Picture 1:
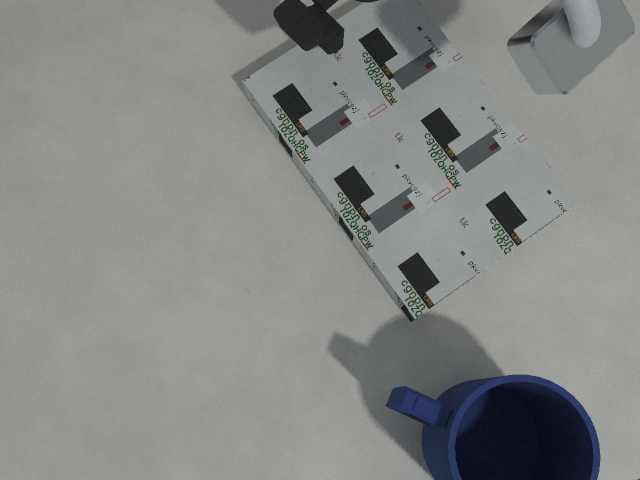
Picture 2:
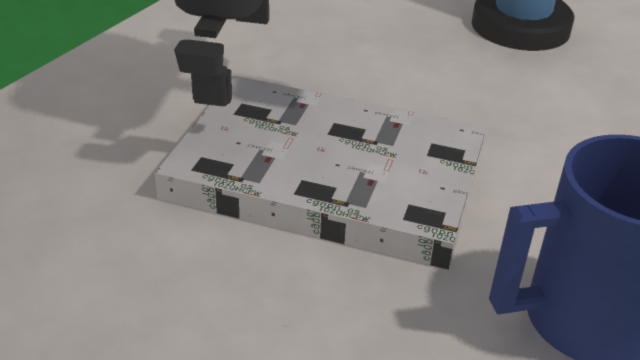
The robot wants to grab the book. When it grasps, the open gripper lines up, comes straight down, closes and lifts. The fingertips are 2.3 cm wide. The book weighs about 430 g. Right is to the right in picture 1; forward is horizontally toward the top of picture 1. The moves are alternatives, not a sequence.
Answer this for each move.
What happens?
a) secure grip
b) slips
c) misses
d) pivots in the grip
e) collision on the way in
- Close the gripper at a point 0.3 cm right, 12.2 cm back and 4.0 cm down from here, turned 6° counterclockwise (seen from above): e
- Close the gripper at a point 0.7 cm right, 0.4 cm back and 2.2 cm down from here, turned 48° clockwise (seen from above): c
